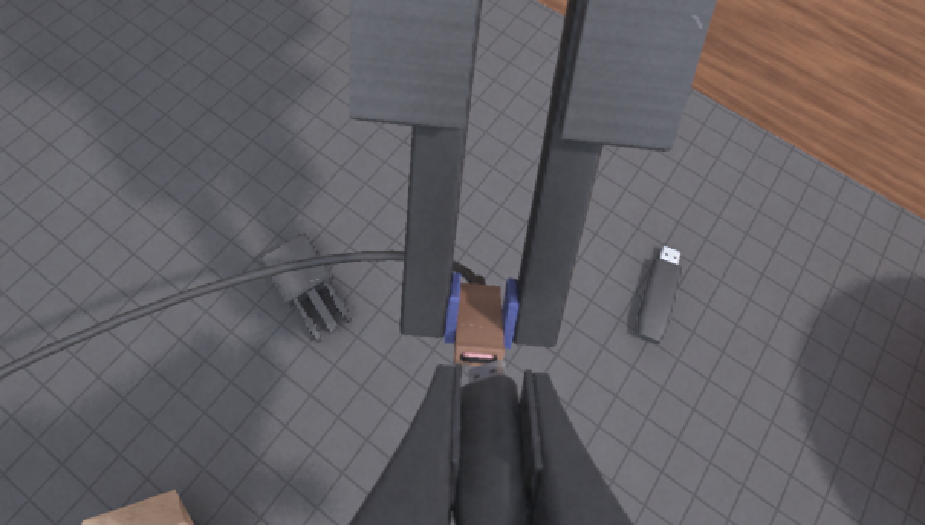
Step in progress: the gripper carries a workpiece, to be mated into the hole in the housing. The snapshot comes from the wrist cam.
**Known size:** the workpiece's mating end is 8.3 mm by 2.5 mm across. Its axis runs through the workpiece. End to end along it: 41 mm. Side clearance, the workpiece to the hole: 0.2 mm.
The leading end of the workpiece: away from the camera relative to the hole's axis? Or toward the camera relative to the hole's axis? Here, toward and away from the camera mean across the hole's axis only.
Toward
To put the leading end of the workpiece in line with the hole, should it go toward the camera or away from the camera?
Away
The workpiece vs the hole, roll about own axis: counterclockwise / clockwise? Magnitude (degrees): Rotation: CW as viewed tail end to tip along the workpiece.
Counterclockwise, 28 deg
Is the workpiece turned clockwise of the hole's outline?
No.
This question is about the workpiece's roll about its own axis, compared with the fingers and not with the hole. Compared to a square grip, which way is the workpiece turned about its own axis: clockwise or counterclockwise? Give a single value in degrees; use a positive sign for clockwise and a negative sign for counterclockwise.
-28
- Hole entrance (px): (478, 358)
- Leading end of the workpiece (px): (486, 367)
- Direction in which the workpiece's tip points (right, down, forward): [0.00, -0.42, 0.91]
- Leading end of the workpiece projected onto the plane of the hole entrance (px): (486, 345)
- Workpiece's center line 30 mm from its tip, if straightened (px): (489, 486)
